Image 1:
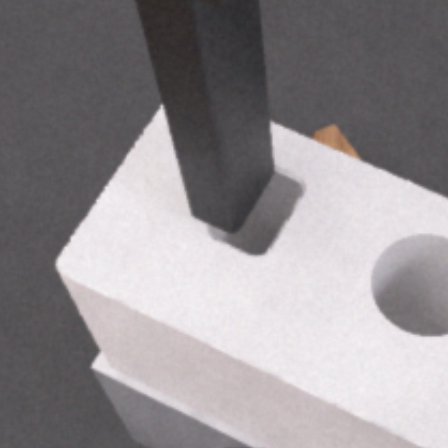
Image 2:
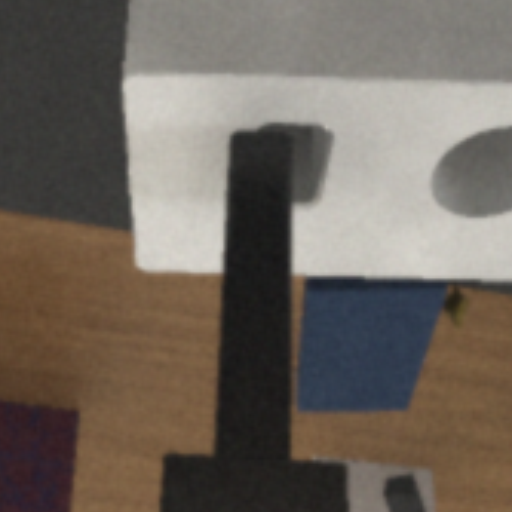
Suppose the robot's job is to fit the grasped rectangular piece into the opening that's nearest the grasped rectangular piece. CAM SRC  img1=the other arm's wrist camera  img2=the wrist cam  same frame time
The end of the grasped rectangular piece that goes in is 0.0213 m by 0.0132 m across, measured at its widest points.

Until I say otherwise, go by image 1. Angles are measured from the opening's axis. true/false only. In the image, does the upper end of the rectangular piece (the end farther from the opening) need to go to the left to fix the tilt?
false
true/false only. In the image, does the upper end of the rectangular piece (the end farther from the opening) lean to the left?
true
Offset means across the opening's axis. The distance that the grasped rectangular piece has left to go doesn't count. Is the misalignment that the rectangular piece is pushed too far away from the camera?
Yes
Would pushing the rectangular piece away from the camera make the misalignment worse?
Yes
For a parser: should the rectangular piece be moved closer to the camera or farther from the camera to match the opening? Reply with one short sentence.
It should be moved closer to the camera.
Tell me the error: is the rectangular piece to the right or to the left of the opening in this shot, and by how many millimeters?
To the left, 5.2 millimeters
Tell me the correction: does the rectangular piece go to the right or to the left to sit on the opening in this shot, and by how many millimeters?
To the right, 5.2 millimeters
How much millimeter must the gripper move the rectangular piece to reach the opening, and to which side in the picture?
5.2 mm to the right
